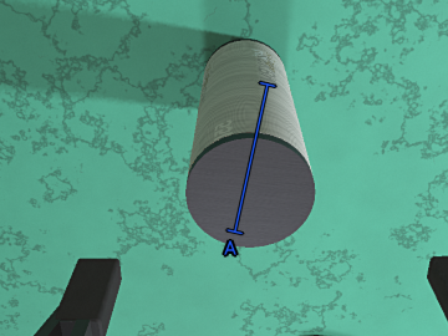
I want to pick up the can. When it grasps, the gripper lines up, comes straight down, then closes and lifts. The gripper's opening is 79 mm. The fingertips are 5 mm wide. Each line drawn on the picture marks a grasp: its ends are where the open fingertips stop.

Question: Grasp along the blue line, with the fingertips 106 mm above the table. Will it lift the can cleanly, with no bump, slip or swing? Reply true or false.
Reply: true
